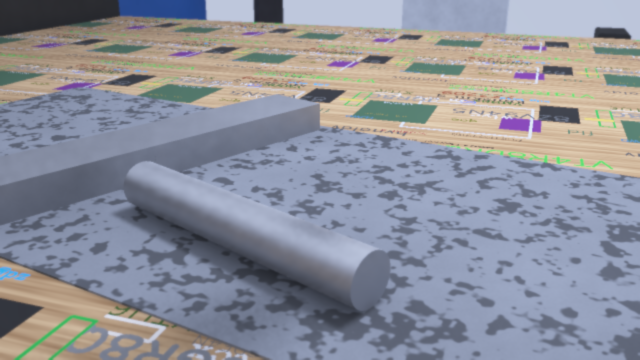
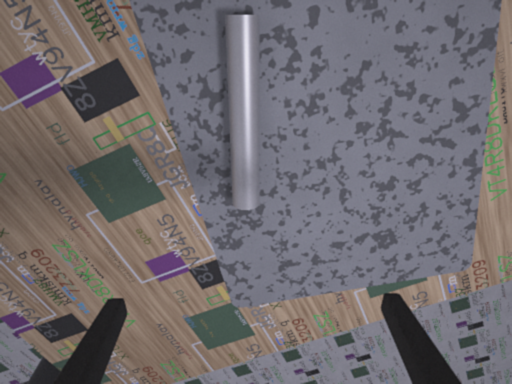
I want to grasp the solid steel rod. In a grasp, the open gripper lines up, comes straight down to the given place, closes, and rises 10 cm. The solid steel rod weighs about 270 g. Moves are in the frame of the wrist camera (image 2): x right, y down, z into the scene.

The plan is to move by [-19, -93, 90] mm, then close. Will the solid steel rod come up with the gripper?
Yes

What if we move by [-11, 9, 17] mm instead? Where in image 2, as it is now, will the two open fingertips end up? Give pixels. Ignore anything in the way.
[116, 314] and [342, 310]

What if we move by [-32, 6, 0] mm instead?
[42, 321] and [298, 316]
